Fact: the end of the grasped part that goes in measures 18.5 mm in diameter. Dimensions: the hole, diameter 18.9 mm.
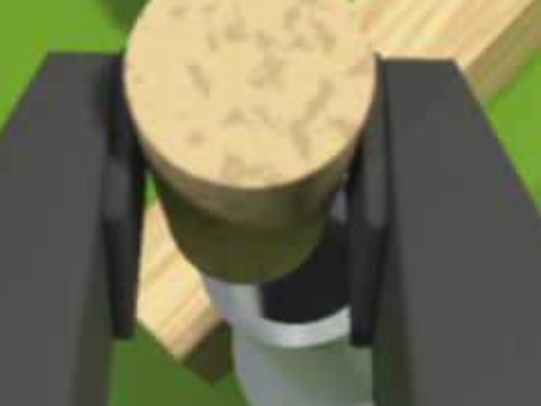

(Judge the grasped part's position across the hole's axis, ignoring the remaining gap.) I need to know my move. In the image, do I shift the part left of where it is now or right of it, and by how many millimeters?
Right of it, 2 mm
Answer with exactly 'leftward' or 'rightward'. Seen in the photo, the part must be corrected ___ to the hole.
rightward
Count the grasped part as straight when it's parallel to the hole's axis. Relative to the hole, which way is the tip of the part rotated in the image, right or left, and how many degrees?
Left, 12.2 degrees
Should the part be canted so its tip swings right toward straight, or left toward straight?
Right
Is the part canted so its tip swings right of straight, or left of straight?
Left
